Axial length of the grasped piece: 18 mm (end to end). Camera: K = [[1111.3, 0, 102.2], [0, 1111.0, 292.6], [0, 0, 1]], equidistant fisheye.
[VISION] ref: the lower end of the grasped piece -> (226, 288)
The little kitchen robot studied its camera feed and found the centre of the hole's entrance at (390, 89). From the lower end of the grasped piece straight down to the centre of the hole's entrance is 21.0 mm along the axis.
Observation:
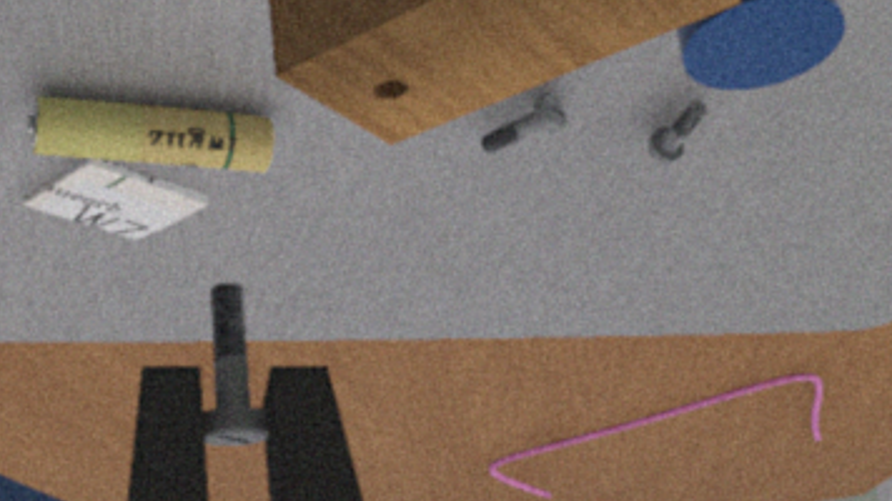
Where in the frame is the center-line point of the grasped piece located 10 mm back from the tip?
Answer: (231, 372)
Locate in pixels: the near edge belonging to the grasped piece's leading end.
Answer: (225, 282)
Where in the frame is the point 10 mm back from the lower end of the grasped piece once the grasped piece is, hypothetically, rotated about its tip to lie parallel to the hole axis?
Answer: (230, 372)
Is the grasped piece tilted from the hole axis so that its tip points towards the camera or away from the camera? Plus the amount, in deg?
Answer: 0 deg
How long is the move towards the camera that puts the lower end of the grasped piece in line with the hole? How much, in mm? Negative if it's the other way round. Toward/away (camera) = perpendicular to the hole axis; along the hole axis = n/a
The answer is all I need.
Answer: 5.3
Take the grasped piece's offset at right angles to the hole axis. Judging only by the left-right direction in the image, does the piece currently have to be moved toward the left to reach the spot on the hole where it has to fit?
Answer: No
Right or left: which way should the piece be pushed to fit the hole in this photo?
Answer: It should be pushed to the right.
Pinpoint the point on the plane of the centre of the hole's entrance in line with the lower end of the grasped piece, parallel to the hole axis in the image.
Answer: (219, 126)
